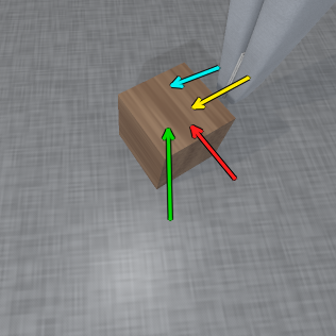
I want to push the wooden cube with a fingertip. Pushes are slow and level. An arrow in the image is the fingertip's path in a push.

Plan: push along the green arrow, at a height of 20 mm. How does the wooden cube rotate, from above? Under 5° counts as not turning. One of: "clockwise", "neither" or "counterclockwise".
clockwise
